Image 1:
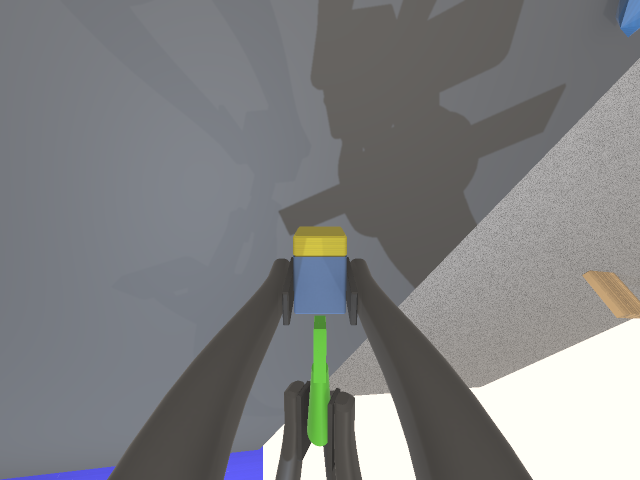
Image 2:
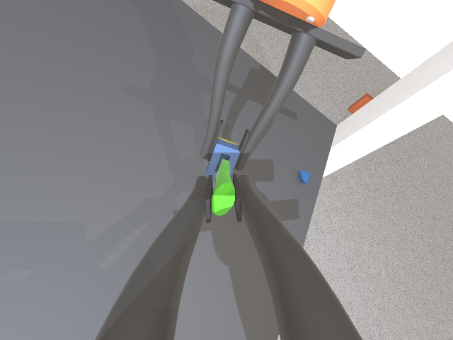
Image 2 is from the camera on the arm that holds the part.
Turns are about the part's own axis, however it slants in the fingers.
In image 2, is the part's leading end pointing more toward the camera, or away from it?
Away

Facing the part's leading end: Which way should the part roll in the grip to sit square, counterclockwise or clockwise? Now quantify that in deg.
Clockwise, 21 degrees
